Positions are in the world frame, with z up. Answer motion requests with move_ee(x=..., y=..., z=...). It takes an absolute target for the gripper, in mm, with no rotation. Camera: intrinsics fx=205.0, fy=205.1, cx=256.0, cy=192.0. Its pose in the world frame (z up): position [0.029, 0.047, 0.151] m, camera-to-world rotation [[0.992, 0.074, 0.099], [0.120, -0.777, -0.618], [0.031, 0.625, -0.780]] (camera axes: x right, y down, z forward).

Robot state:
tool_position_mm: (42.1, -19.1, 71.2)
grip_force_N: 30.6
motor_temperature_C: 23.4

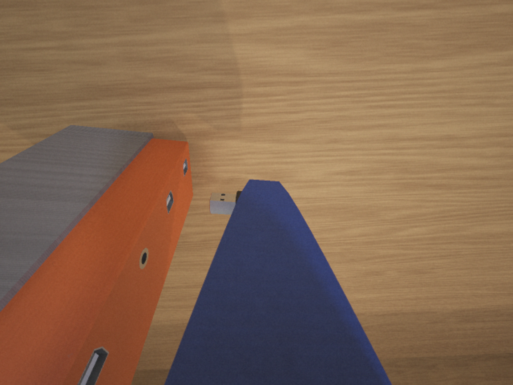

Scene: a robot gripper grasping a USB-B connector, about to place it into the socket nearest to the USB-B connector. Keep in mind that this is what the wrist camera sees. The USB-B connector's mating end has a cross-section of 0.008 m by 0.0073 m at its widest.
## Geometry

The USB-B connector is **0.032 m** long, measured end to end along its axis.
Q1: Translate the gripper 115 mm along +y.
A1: move_ee(x=42.1, y=95.9, z=71.2)

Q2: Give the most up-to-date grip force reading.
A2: 30.6 N
